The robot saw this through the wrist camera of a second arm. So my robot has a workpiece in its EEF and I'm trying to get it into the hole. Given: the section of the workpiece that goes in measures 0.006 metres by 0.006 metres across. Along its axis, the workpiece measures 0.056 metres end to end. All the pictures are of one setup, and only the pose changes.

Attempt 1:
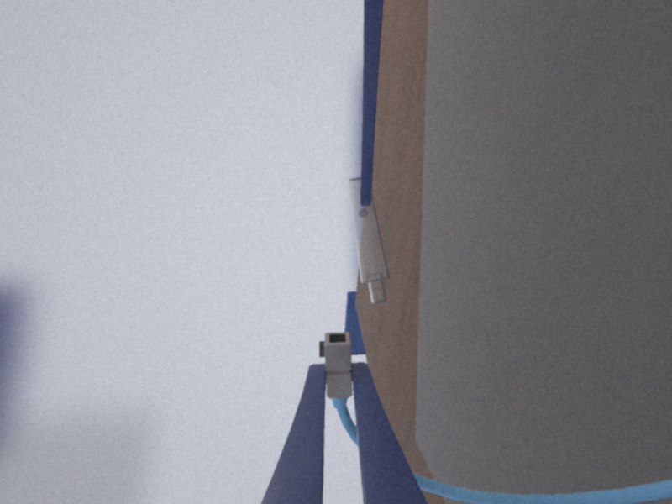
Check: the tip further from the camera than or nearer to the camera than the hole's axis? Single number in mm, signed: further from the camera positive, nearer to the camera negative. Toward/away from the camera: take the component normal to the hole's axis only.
28.6
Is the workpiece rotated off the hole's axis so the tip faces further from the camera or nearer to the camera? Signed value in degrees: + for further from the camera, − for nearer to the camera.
-15
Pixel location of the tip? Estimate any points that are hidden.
(379, 301)
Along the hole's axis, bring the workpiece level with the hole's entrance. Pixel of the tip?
(379, 306)

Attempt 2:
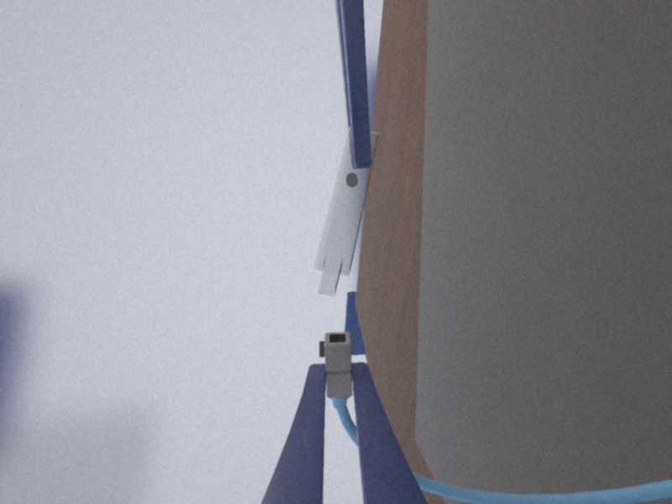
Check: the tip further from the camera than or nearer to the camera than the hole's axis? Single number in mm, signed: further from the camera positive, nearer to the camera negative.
0.2
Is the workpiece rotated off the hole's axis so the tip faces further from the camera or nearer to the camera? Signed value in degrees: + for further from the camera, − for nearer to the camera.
11
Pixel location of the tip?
(326, 290)
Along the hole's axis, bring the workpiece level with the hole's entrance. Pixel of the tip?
(328, 338)

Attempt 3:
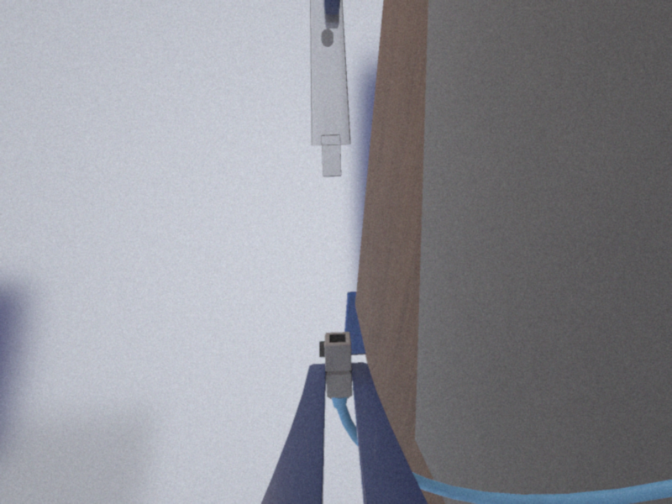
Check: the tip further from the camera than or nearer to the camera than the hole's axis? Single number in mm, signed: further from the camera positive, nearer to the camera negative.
0.0
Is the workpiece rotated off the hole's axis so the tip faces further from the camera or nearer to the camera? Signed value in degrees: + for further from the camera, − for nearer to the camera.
0
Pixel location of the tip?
(332, 176)
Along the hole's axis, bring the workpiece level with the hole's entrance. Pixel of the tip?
(337, 338)

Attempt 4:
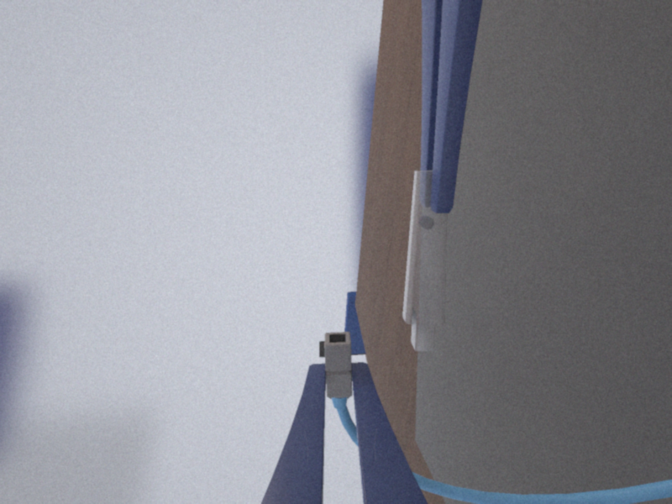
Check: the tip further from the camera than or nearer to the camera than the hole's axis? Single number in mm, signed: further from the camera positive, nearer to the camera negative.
-12.2
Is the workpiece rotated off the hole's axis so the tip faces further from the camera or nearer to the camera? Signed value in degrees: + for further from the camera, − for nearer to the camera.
-2
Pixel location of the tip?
(422, 346)
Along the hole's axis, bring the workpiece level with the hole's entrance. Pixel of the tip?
(421, 359)

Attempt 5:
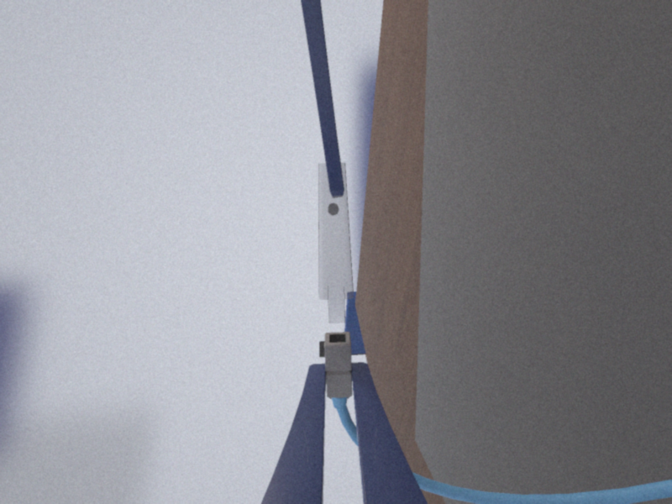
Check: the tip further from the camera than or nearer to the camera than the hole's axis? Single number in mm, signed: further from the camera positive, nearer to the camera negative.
0.0
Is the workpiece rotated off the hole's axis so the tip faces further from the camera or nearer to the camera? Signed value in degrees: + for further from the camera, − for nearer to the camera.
0
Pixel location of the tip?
(337, 319)
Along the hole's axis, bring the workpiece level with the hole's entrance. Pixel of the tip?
(337, 338)

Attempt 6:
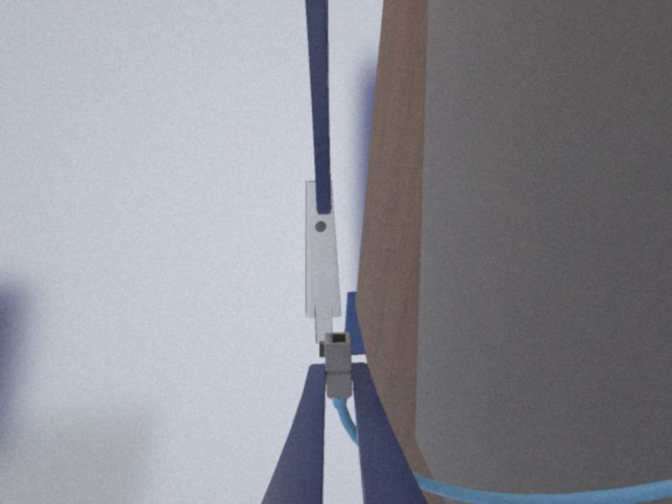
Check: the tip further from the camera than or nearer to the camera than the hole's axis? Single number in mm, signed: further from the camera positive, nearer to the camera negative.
-5.5
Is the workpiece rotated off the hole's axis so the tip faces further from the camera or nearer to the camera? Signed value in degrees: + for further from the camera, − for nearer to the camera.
-8
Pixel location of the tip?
(324, 340)
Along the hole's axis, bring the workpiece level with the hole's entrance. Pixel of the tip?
(324, 346)

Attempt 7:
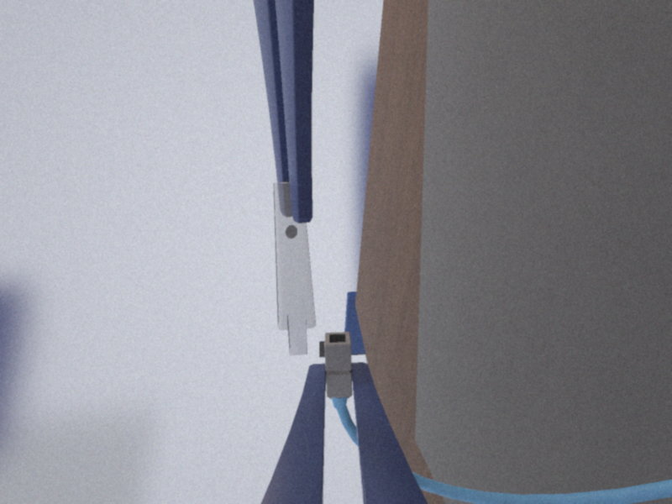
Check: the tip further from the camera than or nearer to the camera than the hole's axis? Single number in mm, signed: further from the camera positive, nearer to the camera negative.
-11.1
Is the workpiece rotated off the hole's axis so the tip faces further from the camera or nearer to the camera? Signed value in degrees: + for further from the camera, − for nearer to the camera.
-2
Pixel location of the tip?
(298, 350)
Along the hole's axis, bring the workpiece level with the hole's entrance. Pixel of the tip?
(299, 357)
